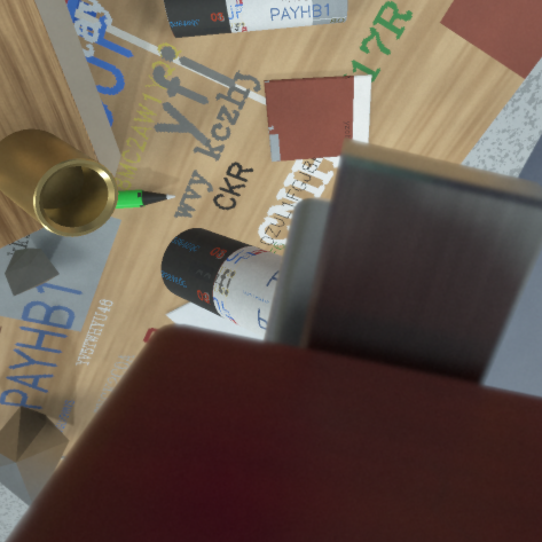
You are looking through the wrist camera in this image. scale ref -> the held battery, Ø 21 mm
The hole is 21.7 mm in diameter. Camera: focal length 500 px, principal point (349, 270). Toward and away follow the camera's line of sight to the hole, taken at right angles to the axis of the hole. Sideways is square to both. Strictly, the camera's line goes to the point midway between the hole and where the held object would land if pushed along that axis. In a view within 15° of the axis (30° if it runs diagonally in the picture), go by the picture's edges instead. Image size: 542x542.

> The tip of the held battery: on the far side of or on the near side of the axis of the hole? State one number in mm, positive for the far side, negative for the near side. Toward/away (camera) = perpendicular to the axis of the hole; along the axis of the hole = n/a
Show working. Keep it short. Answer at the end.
Tip at (192, 262), hole at (79, 199)
Gap along the axis ≈ 53.6 mm
Pushed straight in, it lands at (97, 197)
Its miss has a component of 13.6 px to the far side
Scale that way ≈ 2.73 px/mm
Offset = 13.6 / 2.73 = 5.0 mm
Answer: 5.0

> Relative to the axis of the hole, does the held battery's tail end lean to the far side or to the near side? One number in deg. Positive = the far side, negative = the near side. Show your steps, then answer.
If it were straight, the held battery would be seen about 46° from end-on
It's seen about 40° from end-on
Its tail end leans 46 - 40 = 6° to the near side, so its tip points to the far side
Answer: -6

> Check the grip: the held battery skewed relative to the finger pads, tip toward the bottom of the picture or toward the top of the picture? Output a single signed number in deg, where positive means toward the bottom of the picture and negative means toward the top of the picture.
10

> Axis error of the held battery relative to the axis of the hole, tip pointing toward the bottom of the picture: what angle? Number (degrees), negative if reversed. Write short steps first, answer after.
Tip at (192, 262)
30 mm back along its center line: (263, 291)
If it were straight, that would be at (261, 309)
The difference has a component of 15.6 px toward the top of the picture
At about 3.85 px/mm, that's 15.6 / 3.85 = 4.1 mm
Its tail end leans asin(4.1 / 30) = 8° that way, so its tip points toward the bottom of the picture
Answer: 8

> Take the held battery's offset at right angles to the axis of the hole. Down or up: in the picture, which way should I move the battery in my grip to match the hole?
down

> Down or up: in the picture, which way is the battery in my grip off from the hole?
up

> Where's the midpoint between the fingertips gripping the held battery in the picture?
(338, 307)

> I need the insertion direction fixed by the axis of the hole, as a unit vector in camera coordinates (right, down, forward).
[-0.76, -0.42, 0.49]
